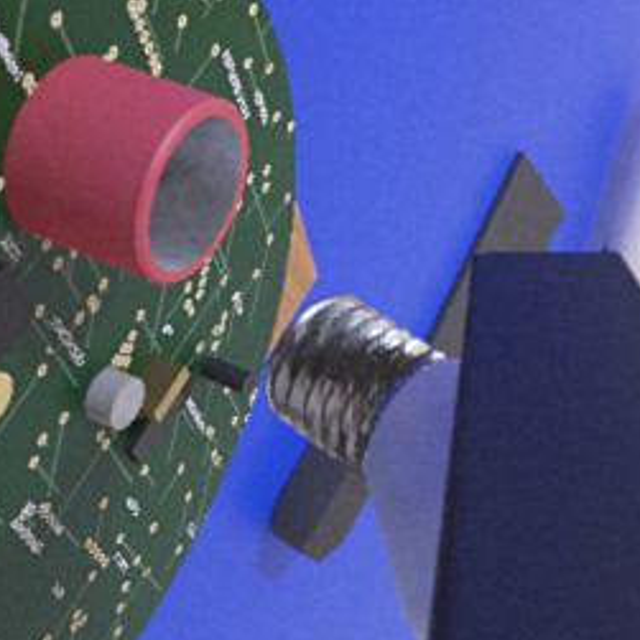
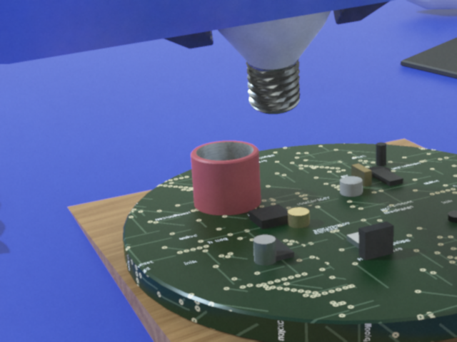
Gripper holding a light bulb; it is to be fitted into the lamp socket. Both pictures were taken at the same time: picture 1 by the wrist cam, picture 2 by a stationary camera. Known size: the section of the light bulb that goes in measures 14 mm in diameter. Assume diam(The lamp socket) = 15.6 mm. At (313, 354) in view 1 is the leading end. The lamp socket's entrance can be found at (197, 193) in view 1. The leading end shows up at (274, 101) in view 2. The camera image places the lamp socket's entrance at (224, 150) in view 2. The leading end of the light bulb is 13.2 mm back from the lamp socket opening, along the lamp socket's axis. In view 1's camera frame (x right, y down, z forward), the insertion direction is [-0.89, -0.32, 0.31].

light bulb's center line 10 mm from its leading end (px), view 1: (387, 405)
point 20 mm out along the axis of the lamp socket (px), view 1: (385, 263)
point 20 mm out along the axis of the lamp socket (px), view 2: (220, 79)
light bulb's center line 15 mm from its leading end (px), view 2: (272, 51)
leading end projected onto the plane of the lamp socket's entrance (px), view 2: (276, 147)
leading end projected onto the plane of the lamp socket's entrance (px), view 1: (199, 308)

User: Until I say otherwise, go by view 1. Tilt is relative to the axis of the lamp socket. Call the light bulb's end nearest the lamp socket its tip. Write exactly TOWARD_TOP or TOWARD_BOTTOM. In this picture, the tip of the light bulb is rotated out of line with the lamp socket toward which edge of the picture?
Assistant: TOWARD_TOP

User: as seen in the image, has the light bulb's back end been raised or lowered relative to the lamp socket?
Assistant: it's been lowered.

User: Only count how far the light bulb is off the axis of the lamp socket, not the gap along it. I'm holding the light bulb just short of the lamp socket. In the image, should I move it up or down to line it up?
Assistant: up

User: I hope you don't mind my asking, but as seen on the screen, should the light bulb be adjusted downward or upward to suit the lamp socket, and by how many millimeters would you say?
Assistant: Upward, 10.3 mm

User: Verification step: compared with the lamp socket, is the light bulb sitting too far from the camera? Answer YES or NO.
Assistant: YES

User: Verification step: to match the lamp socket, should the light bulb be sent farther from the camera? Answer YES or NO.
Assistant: NO

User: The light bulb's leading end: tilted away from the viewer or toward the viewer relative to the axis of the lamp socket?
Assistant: away

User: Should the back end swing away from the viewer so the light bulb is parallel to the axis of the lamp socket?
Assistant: yes
